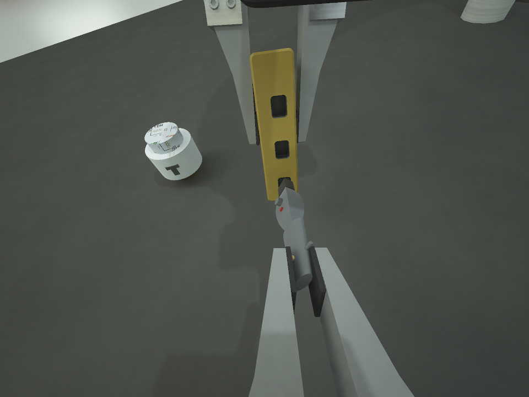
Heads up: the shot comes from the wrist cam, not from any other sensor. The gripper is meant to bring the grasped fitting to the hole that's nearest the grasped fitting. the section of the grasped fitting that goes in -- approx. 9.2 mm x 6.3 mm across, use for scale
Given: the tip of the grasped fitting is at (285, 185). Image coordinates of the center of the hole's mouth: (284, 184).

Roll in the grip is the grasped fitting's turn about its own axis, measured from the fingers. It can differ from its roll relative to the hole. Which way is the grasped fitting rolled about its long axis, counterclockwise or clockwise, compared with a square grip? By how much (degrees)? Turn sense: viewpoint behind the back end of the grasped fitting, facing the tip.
Clockwise, 26°
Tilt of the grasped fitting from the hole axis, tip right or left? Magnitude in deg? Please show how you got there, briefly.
Tip at (285, 185)
50 mm back along its center line: (295, 244)
If it were straight, that would be at (295, 244)
The difference has a component of 0.2 px right
At about 2.36 px/mm, that's 0.2 / 2.36 = 0.1 mm
Its back end leans asin(0.1 / 50) = 0° that way
So: 0°
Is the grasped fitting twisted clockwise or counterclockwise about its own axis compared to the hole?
Clockwise
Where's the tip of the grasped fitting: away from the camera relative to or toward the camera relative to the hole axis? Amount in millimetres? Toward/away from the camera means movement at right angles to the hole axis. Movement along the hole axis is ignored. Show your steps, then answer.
Tip at (285, 185), hole at (284, 184)
Gap along the axis ≈ 7.2 mm
Pushed straight in, it lands at (284, 180)
Its miss has a component of 4.9 px toward the camera
Scale that way ≈ 1.32 px/mm
Offset = 4.9 / 1.32 = 3.7 mm
So: Toward, 3.7 mm
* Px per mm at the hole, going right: 1.5
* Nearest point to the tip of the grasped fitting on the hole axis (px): (285, 190)
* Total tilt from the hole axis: 0°
